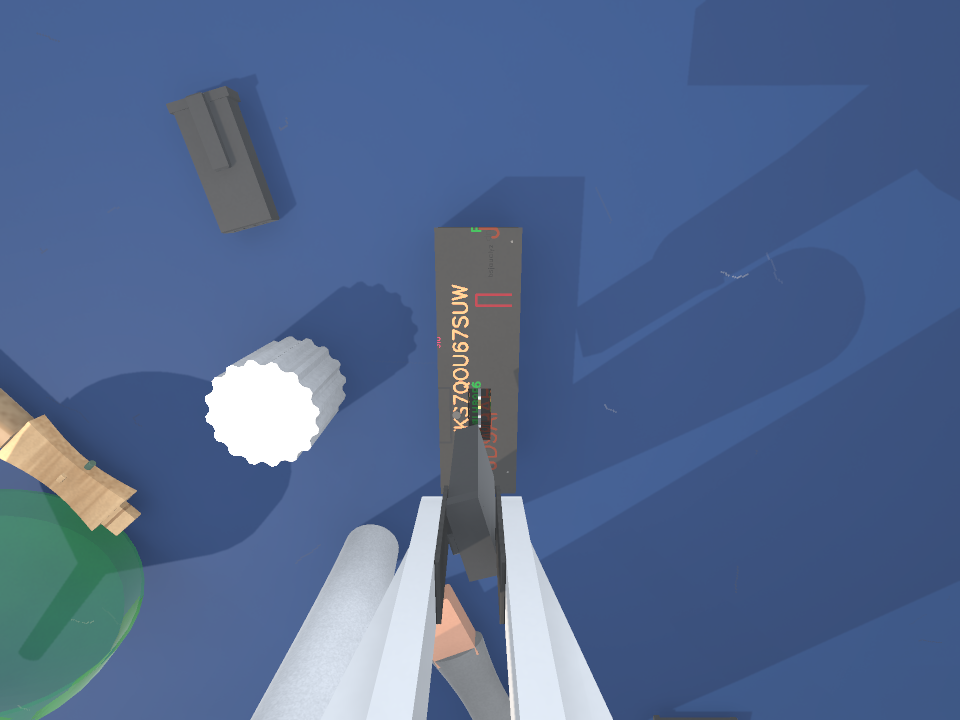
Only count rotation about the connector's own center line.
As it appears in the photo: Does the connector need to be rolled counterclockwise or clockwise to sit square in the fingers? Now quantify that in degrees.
Clockwise, 16 degrees
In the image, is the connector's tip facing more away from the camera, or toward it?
Away
